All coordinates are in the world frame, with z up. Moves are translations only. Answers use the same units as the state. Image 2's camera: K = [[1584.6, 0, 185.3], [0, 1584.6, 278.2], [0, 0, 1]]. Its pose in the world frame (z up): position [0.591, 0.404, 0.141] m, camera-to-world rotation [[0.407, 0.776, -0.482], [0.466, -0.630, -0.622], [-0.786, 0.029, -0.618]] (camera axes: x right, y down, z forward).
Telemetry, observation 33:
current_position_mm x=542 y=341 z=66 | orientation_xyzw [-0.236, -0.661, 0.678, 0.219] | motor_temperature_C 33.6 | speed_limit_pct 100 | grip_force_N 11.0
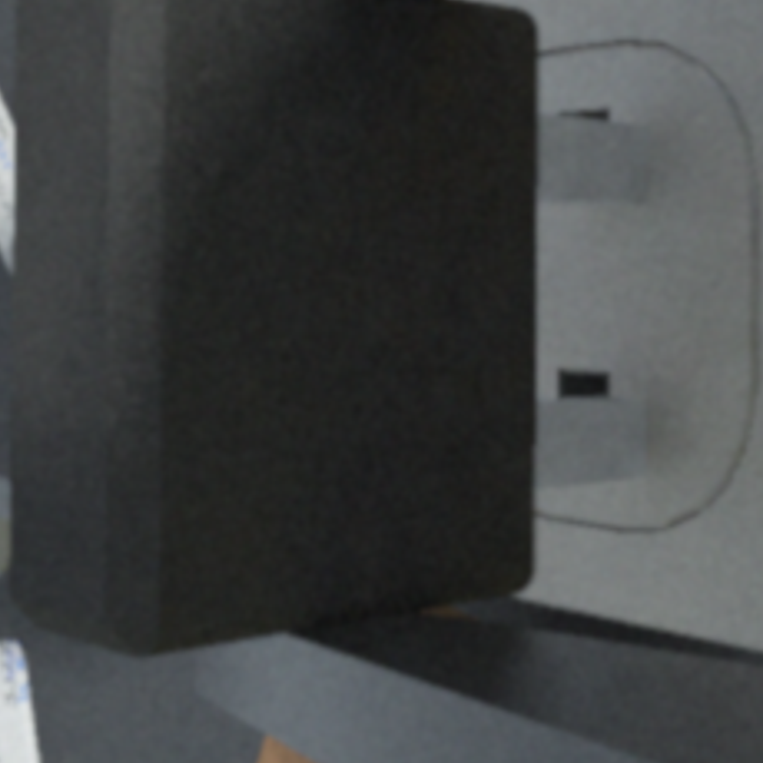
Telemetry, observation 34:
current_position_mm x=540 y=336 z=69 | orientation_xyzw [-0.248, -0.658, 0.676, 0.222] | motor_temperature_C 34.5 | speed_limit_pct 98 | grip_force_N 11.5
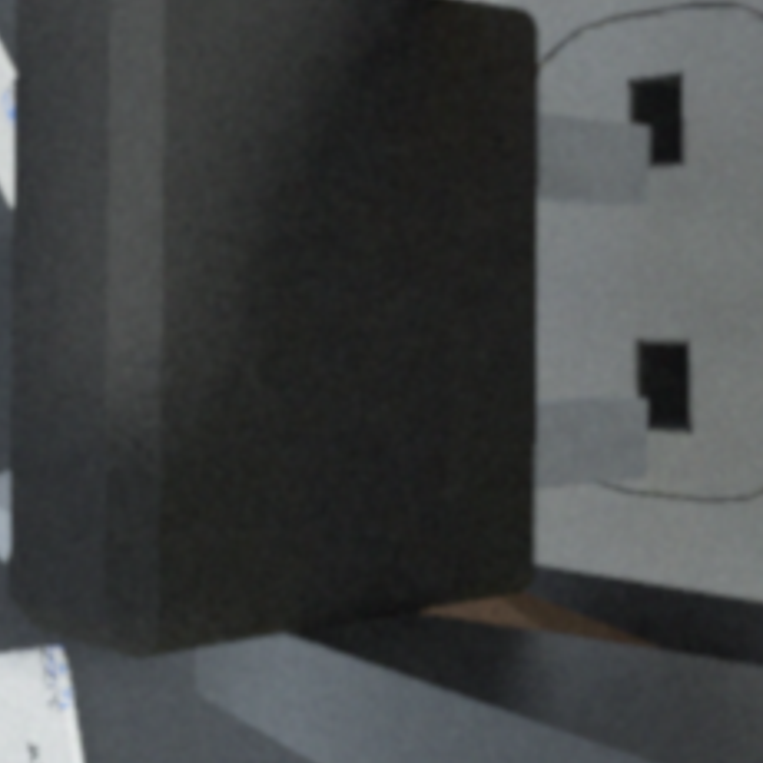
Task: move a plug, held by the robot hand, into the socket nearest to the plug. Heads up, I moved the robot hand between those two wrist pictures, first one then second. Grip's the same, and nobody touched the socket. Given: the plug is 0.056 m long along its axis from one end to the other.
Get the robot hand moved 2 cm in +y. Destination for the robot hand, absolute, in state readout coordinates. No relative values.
x=540 y=356 z=69
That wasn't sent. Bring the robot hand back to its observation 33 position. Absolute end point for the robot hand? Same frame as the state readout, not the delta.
x=542 y=341 z=66
